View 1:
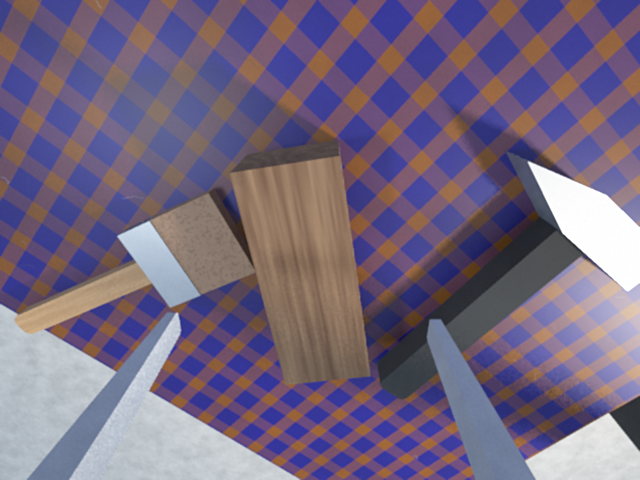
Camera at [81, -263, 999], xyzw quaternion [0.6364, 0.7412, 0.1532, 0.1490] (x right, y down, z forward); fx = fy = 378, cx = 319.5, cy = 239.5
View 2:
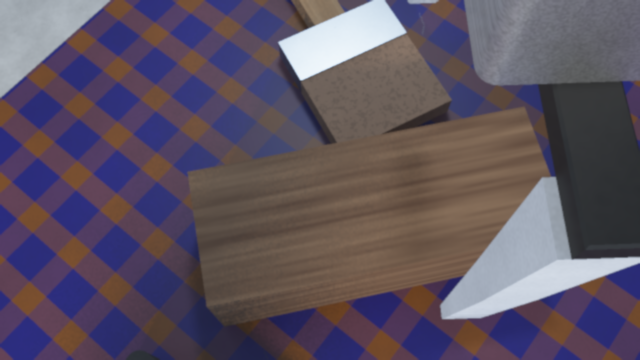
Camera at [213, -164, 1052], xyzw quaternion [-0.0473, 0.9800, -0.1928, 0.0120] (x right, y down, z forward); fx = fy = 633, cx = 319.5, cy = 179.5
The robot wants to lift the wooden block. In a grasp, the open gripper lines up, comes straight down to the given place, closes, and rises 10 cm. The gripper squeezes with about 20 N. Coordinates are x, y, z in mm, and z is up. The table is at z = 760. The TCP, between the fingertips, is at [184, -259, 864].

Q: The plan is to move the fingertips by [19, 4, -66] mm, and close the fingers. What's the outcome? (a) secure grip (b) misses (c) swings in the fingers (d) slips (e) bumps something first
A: a

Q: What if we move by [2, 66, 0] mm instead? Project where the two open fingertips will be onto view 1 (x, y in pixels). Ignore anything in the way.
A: [326, 344] and [572, 351]

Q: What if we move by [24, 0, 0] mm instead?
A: [179, 362] and [414, 369]
